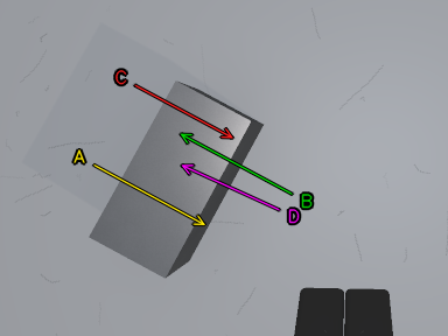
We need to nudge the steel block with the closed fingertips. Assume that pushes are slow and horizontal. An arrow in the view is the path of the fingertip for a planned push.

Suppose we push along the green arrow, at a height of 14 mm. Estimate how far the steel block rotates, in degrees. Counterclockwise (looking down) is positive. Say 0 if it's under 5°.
36
